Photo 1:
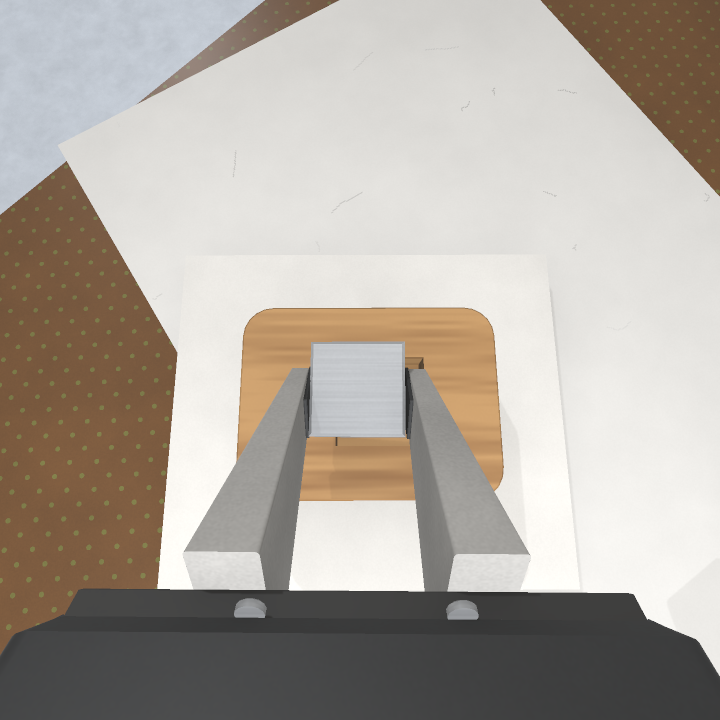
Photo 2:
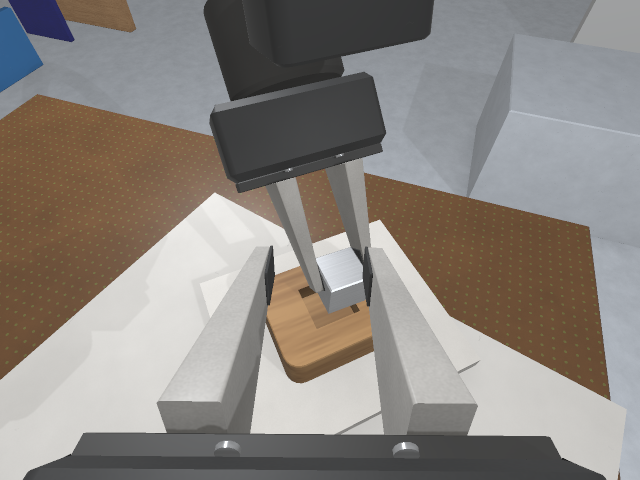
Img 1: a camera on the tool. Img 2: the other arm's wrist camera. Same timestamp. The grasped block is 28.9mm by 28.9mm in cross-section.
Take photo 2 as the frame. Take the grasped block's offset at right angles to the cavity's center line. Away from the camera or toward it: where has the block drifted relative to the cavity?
Away from it
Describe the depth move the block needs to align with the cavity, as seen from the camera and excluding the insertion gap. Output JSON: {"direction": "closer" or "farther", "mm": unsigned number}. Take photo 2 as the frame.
{"direction": "closer", "mm": 3.5}
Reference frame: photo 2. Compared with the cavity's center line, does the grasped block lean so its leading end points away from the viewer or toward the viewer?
Toward
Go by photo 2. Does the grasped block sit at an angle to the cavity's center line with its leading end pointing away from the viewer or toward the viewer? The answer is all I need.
Toward
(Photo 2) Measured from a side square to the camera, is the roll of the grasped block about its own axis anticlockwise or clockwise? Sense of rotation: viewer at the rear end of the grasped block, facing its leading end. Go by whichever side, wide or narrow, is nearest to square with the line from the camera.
Anticlockwise
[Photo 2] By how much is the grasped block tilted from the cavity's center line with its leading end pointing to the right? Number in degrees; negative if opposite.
-1
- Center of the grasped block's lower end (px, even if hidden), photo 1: (361, 397)
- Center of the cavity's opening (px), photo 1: (380, 400)
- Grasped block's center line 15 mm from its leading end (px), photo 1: (359, 392)
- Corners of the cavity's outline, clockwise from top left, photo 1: (336, 357), (423, 356), (426, 445), (335, 446)
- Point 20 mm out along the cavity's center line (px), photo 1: (383, 392)
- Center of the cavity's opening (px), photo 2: (328, 300)
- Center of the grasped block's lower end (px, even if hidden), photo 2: (338, 291)
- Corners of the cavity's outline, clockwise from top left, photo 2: (297, 289), (338, 274), (360, 310), (316, 329)
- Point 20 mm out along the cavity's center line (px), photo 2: (329, 286)
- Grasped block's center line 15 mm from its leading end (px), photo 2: (340, 279)
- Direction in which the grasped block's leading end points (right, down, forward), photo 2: [-0.05, 0.65, 0.76]
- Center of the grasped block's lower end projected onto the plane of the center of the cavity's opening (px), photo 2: (337, 296)
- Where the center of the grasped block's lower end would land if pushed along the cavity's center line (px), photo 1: (361, 399)
